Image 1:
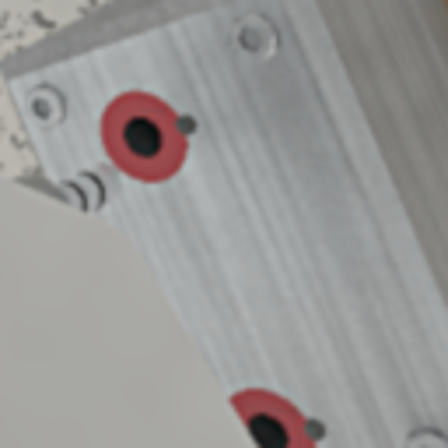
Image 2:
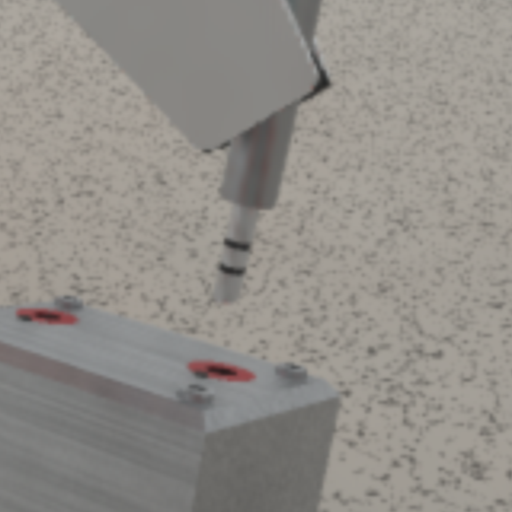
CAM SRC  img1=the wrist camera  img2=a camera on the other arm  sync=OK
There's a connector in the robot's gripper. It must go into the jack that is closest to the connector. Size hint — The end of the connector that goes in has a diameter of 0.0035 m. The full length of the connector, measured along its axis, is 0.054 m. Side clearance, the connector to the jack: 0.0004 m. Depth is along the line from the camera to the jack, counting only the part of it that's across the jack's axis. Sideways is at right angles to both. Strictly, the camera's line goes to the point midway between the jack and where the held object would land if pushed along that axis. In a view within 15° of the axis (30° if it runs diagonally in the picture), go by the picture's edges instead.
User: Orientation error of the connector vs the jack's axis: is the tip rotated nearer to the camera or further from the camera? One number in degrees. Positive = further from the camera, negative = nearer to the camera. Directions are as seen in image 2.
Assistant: 8
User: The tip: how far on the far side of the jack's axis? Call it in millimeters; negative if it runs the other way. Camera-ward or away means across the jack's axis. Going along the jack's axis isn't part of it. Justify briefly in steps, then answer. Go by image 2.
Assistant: Image 2: tip at (224, 300), jack at (221, 371)
Image 1: tip at (106, 181), jack at (143, 137)
Let g be the gap along the axis, d the offset away from image 2's camera, and s the offset to the right in image 2
s ≈ -1.1 mm
In image 2 it looks 9.3 mm out along the axis: 0.97 g + 0.24 d = 9.3
In image 1 it looks 5.0 mm out along the axis: 0.53 g + 0.83 d + 0.18 s = 5.0
Solving: g = 9.5 mm, d = 0.2 mm
Answer: 0.2
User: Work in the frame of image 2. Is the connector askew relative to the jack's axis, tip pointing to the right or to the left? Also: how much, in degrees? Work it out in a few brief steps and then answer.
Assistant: Tip at (224, 300)
20 mm back along its center line: (257, 155)
If it were straight, that would be at (249, 150)
The difference has a component of 8.8 px to the right
At about 7.92 px/mm, that's 8.8 / 7.92 = 1.1 mm
Its rear end leans asin(1.1 / 20) = 3° that way, so its tip points to the left
Answer: Left, 3 degrees
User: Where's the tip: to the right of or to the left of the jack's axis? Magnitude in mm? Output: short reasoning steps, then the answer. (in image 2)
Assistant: Tip at (224, 300), jack at (221, 371)
Gap along the axis ≈ 9.5 mm
Pushed straight in, it lands at (213, 369)
Its miss has a component of 8.0 px to the left
Scale that way ≈ 7.56 px/mm
Offset = 8.0 / 7.56 = 1.1 mm
Answer: Left, 1.1 mm
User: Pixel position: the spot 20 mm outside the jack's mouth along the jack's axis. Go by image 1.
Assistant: (40, 217)
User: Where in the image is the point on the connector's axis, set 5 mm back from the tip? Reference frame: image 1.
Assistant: (82, 194)
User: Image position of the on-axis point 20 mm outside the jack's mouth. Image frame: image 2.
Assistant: (245, 223)
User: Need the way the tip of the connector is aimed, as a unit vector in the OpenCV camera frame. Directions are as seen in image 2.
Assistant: [-0.16, 0.86, 0.49]
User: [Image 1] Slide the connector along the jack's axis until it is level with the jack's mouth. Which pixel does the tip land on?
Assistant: (150, 145)
